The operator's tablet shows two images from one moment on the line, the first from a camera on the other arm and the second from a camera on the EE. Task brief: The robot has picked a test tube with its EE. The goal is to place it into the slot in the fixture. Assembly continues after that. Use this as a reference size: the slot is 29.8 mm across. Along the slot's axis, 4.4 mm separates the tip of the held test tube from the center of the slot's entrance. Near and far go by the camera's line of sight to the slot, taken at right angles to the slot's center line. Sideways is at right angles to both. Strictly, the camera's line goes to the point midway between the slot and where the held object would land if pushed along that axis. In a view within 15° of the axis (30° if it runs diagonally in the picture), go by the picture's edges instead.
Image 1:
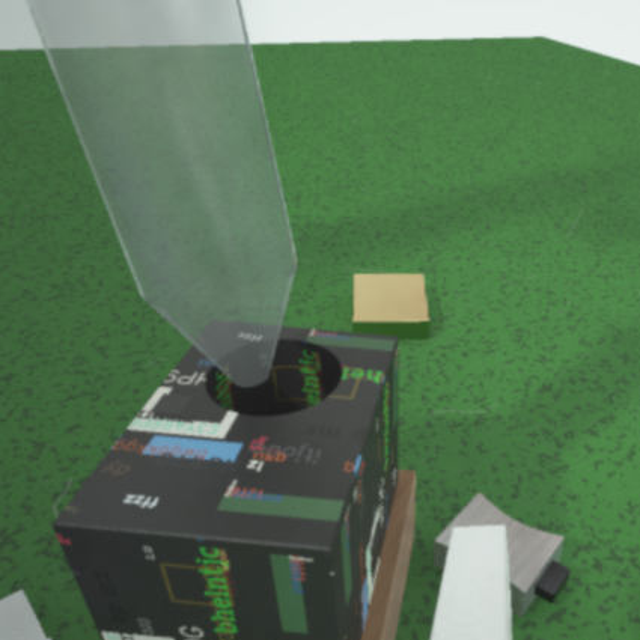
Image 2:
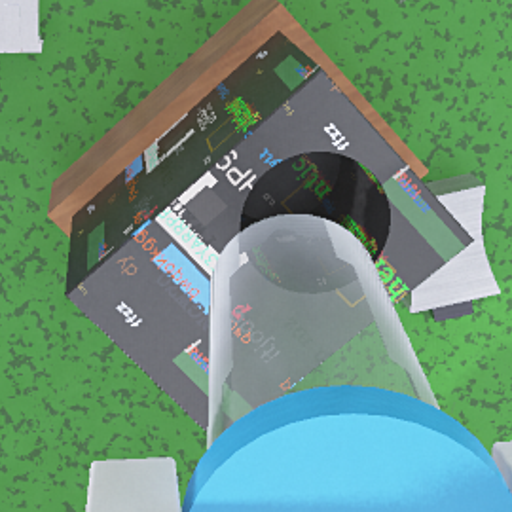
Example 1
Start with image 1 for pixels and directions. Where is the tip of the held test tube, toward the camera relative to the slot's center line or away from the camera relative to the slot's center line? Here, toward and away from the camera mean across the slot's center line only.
Toward
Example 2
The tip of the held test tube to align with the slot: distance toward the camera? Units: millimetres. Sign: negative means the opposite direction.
-5.6
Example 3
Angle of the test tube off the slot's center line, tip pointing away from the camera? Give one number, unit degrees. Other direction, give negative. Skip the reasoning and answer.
1
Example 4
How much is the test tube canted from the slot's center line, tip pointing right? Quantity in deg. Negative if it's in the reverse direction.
6
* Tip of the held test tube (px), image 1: (251, 376)
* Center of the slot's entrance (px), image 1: (275, 374)
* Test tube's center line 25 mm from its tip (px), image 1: (221, 275)
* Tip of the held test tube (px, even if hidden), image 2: (283, 246)
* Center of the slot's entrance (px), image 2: (315, 224)
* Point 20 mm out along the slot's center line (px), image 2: (337, 260)
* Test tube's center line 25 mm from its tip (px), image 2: (293, 292)
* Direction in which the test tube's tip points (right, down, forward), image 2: [0.11, -0.27, 0.96]
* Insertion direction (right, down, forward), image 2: [0.01, -0.30, 0.95]
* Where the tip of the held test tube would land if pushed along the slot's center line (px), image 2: (279, 238)
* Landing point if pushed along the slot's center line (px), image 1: (254, 392)
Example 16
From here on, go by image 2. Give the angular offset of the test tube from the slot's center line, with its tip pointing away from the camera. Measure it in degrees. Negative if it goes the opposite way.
4
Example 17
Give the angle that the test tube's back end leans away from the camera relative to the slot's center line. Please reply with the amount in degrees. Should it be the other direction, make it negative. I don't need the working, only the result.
-4
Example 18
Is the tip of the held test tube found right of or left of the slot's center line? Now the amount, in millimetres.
7.5 mm left
